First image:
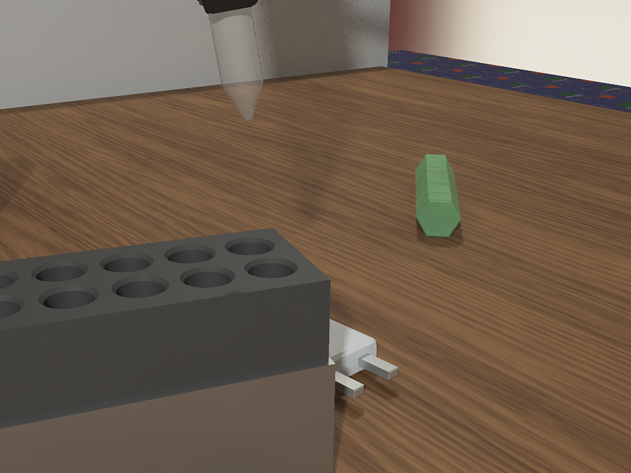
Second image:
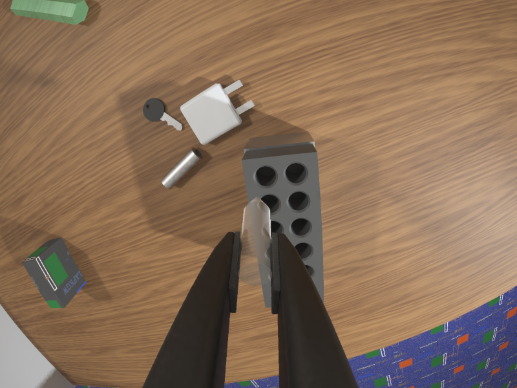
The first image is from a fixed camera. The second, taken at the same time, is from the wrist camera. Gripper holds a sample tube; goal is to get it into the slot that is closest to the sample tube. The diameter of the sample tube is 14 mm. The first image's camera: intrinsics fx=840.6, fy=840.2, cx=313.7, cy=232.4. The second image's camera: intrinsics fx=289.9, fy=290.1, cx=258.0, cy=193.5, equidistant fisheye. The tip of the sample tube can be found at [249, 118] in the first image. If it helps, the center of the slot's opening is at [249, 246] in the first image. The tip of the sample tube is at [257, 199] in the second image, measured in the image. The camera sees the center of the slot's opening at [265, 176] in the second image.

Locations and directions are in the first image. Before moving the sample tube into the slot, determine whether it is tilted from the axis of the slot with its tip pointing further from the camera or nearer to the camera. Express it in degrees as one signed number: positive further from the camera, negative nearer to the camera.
5

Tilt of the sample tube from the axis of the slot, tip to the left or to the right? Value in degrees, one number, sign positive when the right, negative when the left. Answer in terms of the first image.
9

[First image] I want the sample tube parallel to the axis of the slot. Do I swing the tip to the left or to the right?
left

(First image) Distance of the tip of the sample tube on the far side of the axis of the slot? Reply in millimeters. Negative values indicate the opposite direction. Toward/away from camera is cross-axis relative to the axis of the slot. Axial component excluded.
3

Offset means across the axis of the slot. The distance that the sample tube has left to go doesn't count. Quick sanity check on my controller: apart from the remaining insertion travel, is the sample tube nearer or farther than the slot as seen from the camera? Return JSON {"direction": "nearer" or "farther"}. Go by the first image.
{"direction": "farther"}
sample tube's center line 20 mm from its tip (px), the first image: [238, 60]
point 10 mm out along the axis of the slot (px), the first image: [249, 219]
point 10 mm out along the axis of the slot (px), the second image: [264, 181]
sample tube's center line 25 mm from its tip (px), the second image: [256, 226]
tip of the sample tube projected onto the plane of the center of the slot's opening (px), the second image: [261, 175]
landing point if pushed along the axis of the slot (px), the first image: [250, 243]
